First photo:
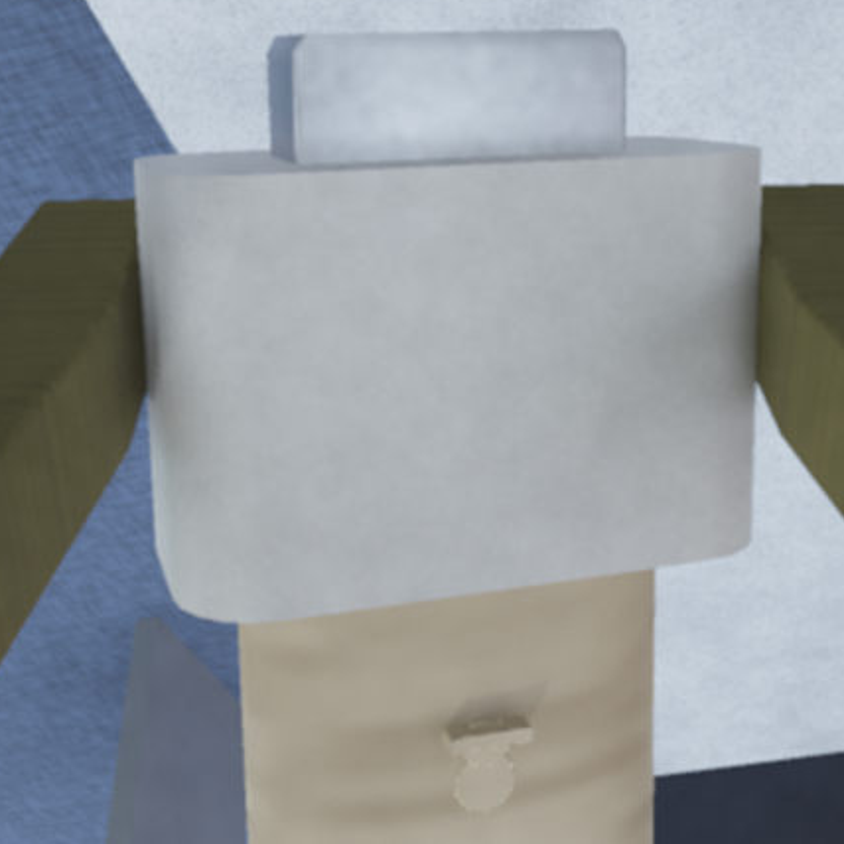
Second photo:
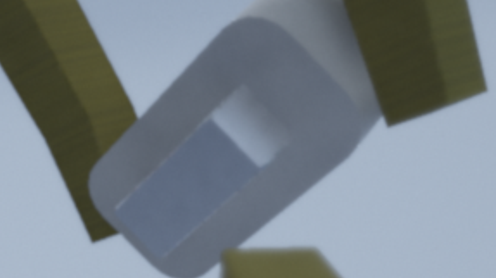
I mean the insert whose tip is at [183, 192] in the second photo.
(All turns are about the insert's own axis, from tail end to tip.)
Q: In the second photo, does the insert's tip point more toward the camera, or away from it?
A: Toward
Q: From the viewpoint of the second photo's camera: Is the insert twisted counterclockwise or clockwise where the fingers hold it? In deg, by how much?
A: Counterclockwise, 16 degrees
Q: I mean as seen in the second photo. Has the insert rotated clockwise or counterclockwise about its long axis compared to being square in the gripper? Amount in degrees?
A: Counterclockwise, 16 degrees
